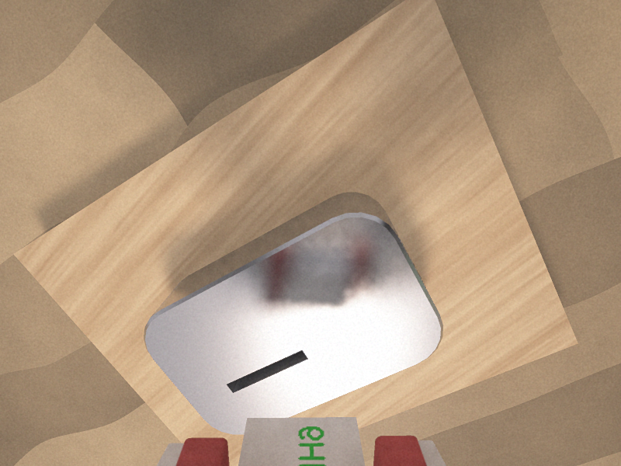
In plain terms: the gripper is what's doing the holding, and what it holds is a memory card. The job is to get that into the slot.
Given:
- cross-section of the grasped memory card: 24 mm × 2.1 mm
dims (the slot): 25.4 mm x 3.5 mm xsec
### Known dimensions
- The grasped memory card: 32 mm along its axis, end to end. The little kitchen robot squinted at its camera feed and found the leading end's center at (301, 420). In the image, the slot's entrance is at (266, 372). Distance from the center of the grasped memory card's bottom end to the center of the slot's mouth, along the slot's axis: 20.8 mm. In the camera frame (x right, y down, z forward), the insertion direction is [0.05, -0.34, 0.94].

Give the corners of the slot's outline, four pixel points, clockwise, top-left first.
(226, 384), (302, 349), (308, 359), (233, 393)
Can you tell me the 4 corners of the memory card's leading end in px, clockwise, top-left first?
(247, 417), (356, 416), (355, 423), (247, 425)
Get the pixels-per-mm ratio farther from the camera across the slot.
2.9
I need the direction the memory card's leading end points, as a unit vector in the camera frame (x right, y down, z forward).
[-0.02, -0.29, 0.96]
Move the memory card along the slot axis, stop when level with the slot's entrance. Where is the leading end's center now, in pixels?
(307, 358)
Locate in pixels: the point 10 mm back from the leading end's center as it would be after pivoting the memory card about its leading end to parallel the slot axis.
(298, 462)
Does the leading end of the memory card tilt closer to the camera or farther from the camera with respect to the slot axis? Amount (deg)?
4° farther
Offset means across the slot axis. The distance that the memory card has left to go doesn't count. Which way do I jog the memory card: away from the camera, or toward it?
away
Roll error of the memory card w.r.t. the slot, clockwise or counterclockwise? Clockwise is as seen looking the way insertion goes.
clockwise
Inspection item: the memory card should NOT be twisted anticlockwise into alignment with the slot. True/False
False
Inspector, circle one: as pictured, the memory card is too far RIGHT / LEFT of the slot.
Right
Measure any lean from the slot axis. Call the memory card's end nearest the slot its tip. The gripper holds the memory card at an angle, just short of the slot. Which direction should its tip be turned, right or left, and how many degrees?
Right, 4 degrees
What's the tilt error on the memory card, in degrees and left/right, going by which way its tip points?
4° left
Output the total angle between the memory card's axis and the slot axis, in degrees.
5
